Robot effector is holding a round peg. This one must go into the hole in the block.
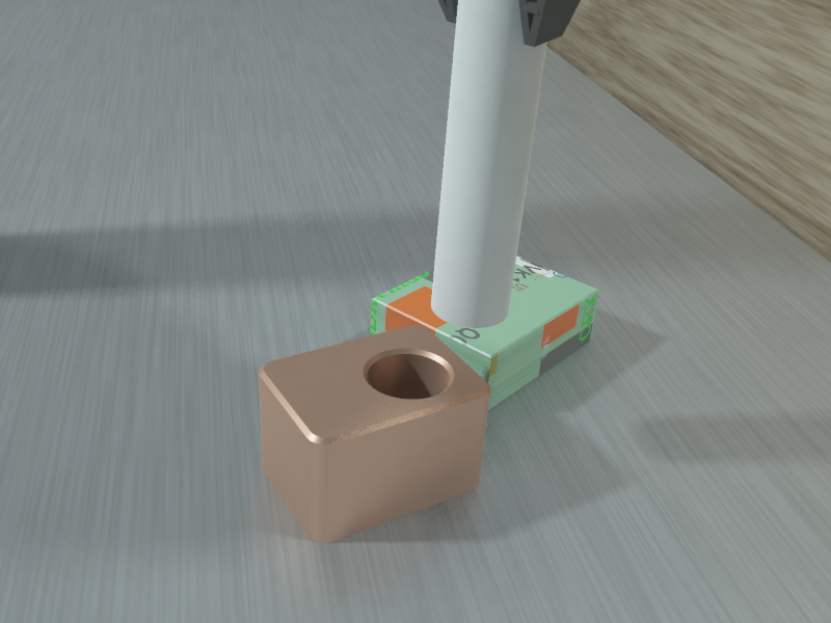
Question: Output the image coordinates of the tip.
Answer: (469, 307)
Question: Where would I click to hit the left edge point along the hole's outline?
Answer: (367, 369)
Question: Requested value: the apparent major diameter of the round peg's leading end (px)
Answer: 78
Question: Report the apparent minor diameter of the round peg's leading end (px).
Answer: 39
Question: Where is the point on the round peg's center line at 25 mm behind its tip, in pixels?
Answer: (478, 233)
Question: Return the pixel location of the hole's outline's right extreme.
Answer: (450, 376)
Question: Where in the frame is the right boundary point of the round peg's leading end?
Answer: (508, 310)
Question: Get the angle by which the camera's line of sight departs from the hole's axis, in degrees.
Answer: 56
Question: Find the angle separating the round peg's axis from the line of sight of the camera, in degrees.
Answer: 60
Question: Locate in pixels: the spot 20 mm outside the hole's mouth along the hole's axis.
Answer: (412, 315)
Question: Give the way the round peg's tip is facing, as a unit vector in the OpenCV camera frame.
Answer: [-0.07, 0.86, 0.51]
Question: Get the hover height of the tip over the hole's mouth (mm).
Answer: 16
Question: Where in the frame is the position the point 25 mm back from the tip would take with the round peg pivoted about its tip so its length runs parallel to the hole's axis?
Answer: (477, 232)
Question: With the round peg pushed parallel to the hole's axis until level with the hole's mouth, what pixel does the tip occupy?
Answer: (465, 351)
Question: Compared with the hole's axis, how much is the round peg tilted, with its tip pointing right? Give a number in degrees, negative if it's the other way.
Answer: -1
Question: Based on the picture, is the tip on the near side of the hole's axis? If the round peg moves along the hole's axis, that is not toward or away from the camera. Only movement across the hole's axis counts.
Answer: No
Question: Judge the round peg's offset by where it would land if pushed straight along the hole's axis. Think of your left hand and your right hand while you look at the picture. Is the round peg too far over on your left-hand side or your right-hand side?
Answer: It's too far over on the right-hand side.
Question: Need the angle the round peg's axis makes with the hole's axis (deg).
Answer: 1
